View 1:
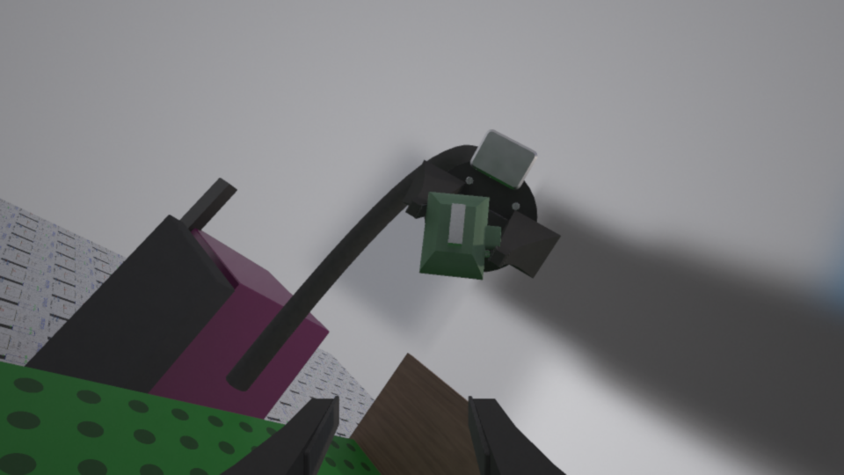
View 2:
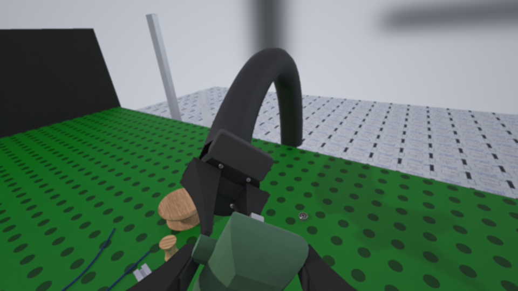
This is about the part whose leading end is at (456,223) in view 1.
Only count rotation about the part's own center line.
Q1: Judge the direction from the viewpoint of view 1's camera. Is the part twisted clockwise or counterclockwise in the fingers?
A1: Counterclockwise
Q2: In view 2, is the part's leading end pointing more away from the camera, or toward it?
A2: Away
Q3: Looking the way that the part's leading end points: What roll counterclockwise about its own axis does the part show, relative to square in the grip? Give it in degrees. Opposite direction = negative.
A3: -25
